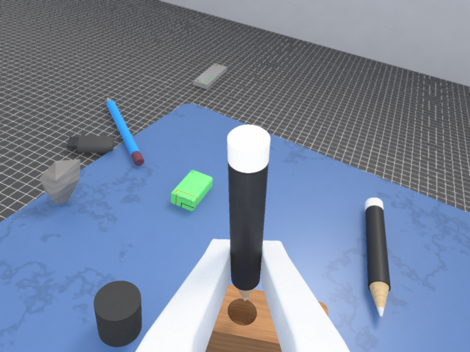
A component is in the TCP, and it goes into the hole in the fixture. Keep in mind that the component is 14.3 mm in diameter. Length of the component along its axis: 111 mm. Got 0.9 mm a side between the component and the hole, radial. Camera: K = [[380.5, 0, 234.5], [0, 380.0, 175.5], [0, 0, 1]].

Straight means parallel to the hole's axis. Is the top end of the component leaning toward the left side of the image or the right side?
Left side
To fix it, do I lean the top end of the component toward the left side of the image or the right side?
Right side
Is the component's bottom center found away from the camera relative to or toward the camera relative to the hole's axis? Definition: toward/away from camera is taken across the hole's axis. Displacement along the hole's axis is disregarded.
away
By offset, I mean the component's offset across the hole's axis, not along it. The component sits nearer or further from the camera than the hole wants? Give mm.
Further, 2 mm.
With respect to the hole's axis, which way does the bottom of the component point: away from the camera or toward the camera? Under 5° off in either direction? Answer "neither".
away
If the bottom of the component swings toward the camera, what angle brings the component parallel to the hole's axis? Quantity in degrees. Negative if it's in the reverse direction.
7
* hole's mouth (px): (242, 311)
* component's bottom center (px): (245, 299)
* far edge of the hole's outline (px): (245, 299)
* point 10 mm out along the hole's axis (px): (245, 301)
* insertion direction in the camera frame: [-0.14, 0.77, 0.62]
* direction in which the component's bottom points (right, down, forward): [0.01, 0.72, 0.70]
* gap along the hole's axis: 8 mm
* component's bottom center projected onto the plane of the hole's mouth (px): (242, 308)
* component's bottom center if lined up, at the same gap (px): (244, 303)
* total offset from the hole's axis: 2 mm
